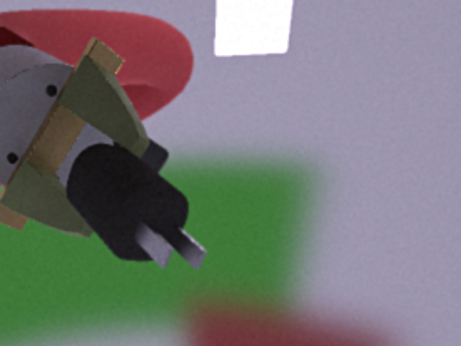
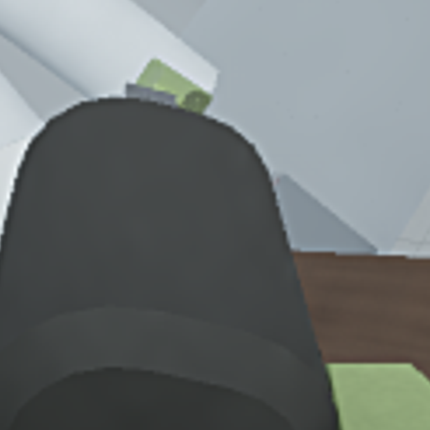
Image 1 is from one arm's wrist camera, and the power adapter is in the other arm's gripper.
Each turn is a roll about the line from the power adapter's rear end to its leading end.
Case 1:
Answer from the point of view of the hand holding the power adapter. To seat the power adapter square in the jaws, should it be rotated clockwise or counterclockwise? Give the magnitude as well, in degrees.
17.4 degrees counterclockwise
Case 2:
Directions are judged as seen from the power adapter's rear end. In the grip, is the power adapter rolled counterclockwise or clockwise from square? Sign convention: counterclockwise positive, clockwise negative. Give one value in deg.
-17.4
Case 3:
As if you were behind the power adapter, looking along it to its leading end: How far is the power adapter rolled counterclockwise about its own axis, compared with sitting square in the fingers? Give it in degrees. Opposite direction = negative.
-17.4
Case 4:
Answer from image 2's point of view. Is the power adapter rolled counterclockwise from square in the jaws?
No
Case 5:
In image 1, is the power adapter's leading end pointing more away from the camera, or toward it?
Toward
